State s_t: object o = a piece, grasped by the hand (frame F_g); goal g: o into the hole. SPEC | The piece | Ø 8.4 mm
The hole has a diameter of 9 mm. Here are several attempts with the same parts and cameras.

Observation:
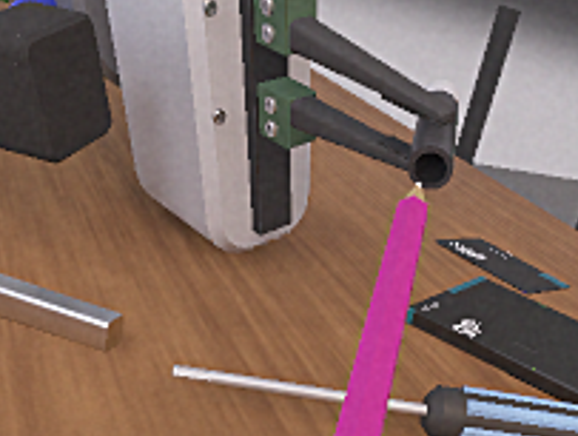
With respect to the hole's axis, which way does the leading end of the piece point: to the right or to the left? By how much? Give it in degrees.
right, 2°
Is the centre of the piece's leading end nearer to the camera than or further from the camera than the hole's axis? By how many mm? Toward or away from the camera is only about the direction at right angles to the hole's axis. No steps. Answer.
nearer, 1 mm
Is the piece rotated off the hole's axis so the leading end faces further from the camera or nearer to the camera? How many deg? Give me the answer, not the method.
0°

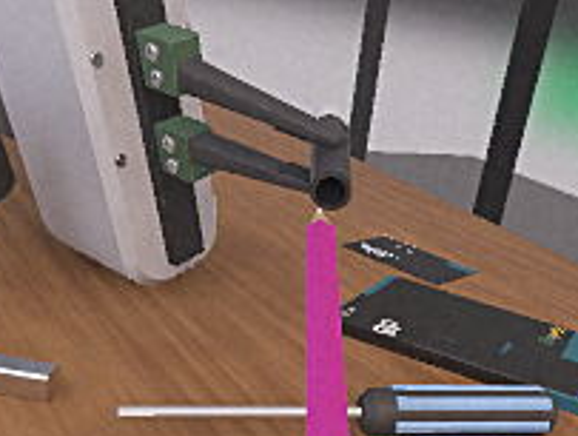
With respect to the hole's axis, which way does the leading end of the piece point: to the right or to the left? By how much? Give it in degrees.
left, 1°
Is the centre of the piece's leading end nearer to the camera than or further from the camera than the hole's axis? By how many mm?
nearer, 5 mm
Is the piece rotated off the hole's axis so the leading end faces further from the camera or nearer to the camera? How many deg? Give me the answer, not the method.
further, 5°

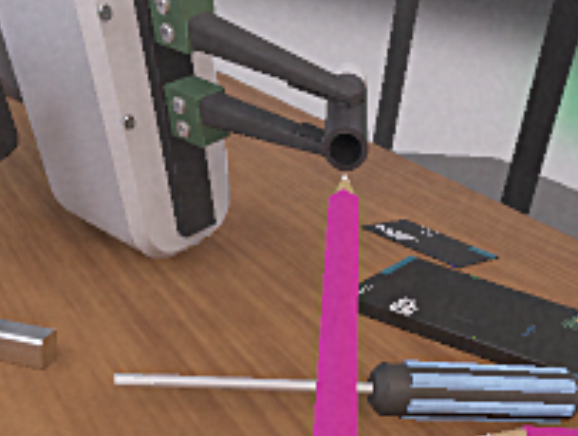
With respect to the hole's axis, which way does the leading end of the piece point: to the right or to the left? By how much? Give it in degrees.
0°
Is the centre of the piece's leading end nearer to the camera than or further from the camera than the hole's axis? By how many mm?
0 mm
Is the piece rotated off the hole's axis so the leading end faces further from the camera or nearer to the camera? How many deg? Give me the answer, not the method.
0°
